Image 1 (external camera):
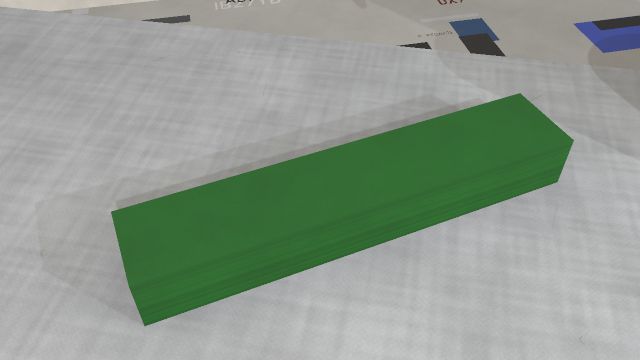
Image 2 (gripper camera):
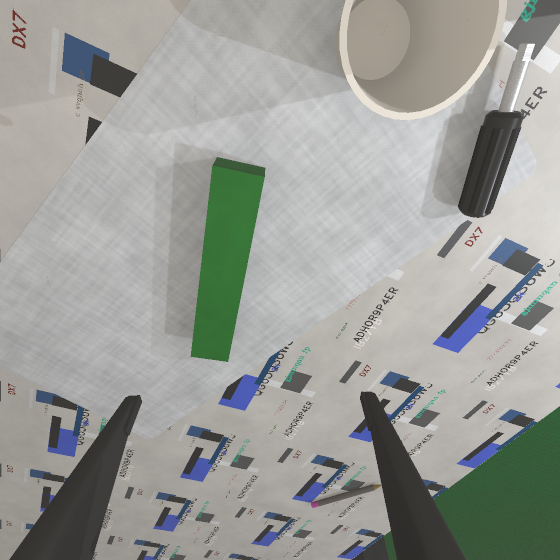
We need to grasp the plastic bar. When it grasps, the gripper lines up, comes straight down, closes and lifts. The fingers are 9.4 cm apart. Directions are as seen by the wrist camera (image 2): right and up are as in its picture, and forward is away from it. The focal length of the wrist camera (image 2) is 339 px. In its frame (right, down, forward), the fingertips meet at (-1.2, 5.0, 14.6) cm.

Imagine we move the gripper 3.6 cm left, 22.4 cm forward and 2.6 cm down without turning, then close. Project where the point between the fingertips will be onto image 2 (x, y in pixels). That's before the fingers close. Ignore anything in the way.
(235, 349)

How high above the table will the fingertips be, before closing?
1.1 cm

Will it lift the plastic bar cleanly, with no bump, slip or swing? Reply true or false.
false

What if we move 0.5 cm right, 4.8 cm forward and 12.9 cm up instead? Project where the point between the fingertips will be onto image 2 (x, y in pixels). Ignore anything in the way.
(268, 142)

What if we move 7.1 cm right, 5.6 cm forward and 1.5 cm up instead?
(379, 338)

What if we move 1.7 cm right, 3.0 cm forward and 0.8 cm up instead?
(288, 360)

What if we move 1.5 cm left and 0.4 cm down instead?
(217, 406)

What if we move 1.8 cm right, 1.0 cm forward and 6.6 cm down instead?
(291, 533)

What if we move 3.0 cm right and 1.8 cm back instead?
(326, 413)

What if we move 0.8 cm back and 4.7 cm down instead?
(249, 517)

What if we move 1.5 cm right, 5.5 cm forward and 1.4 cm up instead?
(283, 340)
